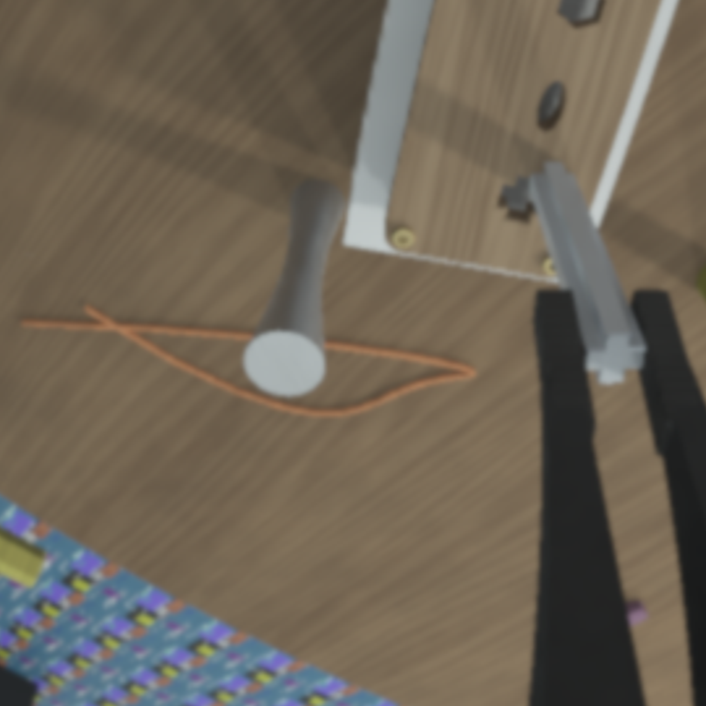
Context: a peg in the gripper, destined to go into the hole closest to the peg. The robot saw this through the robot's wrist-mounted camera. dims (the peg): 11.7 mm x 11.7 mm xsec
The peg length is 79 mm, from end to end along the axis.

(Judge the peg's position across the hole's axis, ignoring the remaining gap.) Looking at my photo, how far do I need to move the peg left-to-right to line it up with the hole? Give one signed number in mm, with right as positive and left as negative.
-9 mm
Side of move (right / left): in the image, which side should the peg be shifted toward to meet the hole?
Left
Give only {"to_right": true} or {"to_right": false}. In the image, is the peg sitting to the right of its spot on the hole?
{"to_right": true}
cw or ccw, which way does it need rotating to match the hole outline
cw
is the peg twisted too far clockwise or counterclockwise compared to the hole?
counterclockwise
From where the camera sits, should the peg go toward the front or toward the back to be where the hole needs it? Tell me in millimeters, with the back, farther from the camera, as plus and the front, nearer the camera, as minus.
+3 mm
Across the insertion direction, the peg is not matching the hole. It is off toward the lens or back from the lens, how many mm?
Toward the lens, 3 mm.
